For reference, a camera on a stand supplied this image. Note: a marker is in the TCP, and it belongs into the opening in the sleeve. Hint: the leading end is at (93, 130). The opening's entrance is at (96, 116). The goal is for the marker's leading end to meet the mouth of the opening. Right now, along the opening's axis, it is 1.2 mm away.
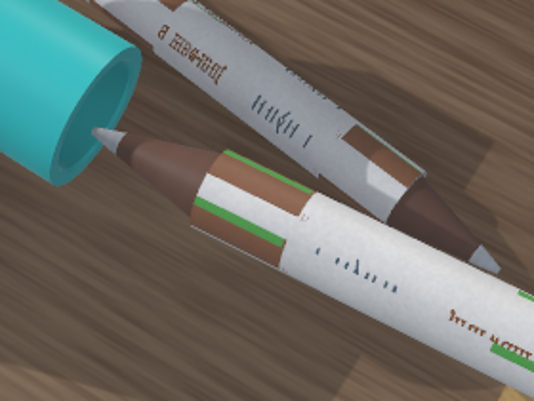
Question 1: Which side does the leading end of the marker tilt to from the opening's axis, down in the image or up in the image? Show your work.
Leading end at (93, 130)
50 mm back along its center line: (384, 273)
If it were straight, that would be at (371, 300)
The difference has a component of 29.4 px up in the image
At about 6.83 px/mm, that's 29.4 / 6.83 = 4.3 mm
Its tail end leans asin(4.3 / 50) = 5° that way, so its leading end points down in the image
So: Down
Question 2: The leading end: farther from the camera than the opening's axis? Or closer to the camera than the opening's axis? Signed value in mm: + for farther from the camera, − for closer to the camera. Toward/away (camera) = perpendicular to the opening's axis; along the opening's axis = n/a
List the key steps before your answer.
Leading end at (93, 130), opening at (96, 116)
Gap along the axis ≈ 1.2 mm
Pushed straight in, it lands at (87, 126)
Its miss has a component of 2.8 px closer to the camera
Scale that way ≈ 1.79 px/mm
Offset = 2.8 / 1.79 = 1.6 mm
So: -1.6
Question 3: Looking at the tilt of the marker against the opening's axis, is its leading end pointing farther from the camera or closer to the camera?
Farther
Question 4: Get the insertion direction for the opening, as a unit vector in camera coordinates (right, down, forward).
[-0.83, -0.49, 0.26]
